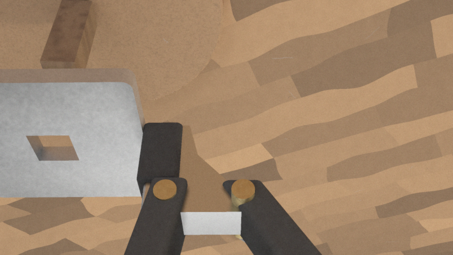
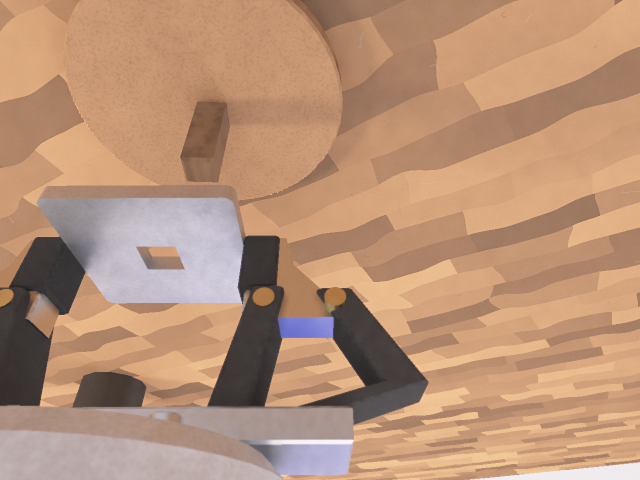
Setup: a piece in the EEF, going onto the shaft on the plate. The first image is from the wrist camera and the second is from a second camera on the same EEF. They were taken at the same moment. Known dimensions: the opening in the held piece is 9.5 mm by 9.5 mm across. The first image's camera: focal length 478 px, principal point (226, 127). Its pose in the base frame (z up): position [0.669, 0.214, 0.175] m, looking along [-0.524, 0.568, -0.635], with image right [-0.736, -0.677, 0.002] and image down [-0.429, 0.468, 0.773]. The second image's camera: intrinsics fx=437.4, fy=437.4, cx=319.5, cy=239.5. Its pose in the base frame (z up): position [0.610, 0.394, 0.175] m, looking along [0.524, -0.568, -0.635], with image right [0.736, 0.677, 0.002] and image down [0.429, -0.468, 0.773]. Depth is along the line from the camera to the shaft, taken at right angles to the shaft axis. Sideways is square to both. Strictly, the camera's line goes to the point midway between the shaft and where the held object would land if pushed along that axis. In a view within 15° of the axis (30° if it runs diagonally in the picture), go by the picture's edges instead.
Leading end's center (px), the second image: (165, 245)
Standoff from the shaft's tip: 23.1 mm
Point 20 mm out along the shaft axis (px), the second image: (185, 225)
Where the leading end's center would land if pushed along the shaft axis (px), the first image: (77, 65)
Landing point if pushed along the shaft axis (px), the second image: (183, 182)

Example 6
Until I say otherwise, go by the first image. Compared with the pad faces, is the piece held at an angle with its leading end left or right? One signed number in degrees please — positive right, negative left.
0

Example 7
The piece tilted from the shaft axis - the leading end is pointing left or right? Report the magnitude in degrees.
0°

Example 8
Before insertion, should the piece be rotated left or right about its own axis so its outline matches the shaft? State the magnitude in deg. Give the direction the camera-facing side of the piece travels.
Right, 3°
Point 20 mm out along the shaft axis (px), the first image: (42, 134)

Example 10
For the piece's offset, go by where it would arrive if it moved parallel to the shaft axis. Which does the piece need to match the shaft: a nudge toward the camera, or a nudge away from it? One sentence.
It needs a nudge away from the camera.

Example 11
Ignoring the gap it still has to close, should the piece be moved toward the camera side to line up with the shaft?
No
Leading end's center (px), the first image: (57, 134)
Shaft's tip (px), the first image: (60, 76)
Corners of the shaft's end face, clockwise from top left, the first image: (43, 65), (71, 66), (76, 86), (49, 85)
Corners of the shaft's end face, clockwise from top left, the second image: (183, 161), (210, 162), (214, 182), (188, 181)
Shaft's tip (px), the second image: (199, 172)
